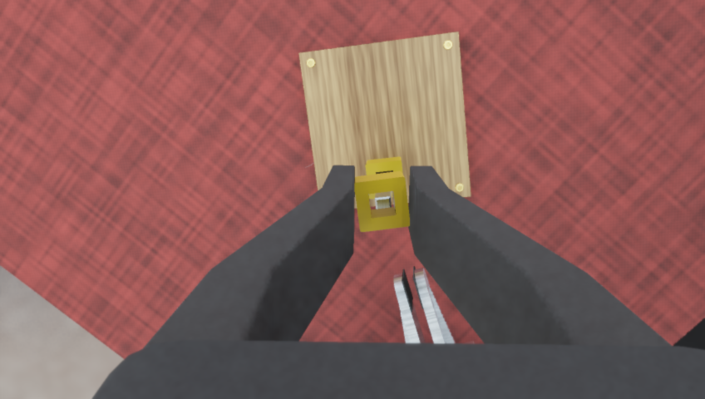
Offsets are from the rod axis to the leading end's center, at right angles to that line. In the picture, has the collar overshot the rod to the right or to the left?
It has overshot to the left.
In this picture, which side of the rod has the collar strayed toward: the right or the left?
It has strayed toward the left.
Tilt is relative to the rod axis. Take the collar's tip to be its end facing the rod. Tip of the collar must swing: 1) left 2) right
2
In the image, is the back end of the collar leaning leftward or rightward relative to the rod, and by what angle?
Rightward, 3°
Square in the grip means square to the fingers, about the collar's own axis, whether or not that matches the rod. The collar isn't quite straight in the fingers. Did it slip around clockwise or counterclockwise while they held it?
It slipped around counterclockwise, 8 degrees.
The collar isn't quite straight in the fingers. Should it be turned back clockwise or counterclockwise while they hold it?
It should be turned back clockwise, 8 degrees.
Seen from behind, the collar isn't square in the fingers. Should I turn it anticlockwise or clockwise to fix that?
clockwise
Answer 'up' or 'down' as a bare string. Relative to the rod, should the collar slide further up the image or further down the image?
down
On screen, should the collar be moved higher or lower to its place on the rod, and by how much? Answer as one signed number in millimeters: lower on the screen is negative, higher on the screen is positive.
-5.4 mm
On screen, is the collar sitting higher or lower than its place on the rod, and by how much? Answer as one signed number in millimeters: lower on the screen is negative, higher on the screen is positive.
+5.4 mm
